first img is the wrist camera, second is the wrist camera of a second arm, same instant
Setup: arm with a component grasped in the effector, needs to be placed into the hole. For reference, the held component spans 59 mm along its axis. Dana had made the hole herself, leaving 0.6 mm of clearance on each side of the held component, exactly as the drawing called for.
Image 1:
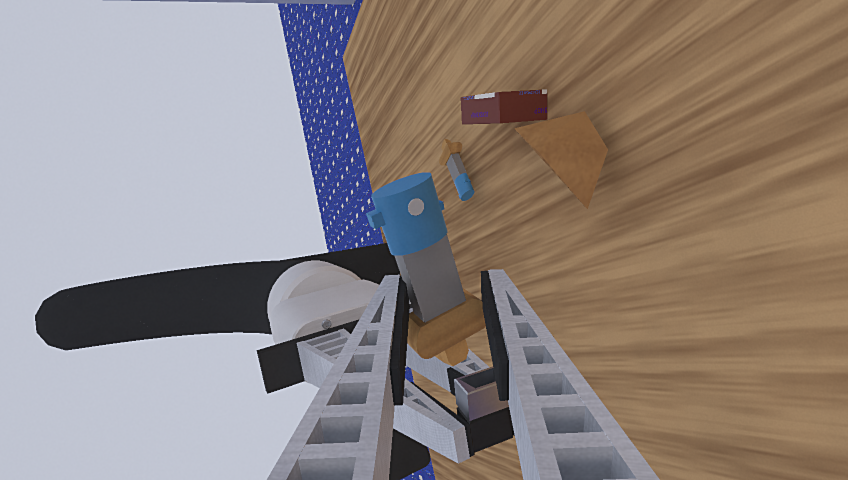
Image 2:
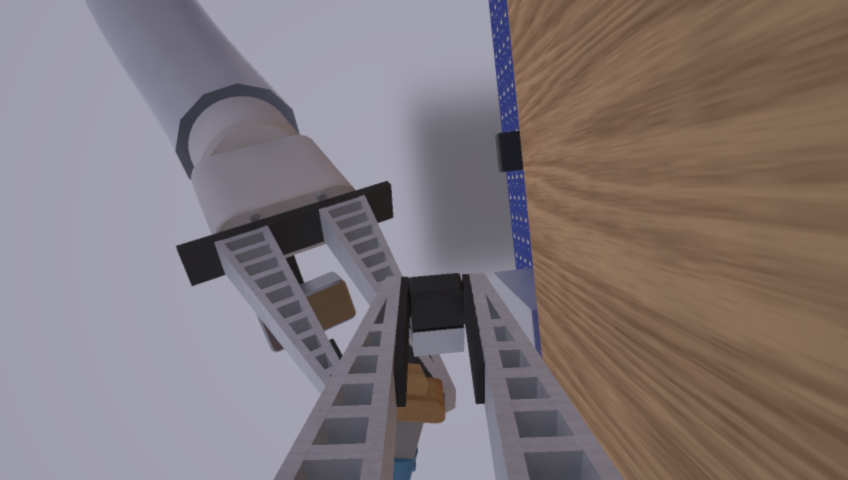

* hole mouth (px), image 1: (481, 378)
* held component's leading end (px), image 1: (456, 359)
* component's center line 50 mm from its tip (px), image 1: (411, 215)
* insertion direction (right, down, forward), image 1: [0.10, 0.94, 0.32]
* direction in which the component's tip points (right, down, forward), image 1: [0.27, 0.88, 0.40]
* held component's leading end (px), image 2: (412, 368)
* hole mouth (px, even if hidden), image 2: (437, 343)
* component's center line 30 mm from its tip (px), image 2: (399, 427)
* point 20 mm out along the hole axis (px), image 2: (437, 387)
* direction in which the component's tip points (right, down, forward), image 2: [0.17, -0.82, -0.54]
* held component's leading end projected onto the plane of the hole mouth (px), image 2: (411, 347)
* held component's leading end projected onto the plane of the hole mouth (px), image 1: (458, 385)
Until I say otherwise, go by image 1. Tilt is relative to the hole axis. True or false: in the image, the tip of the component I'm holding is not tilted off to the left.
True
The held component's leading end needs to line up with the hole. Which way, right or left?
right
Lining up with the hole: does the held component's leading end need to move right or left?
right
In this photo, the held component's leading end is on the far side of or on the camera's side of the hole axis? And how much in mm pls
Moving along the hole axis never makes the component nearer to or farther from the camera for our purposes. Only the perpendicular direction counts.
camera's side, 2.9 mm
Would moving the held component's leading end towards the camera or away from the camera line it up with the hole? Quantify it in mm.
away, 2.9 mm
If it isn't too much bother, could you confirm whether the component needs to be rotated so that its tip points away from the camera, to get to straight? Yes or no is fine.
No
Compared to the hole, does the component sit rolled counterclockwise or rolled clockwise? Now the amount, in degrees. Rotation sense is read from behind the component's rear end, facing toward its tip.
counterclockwise, 4 deg
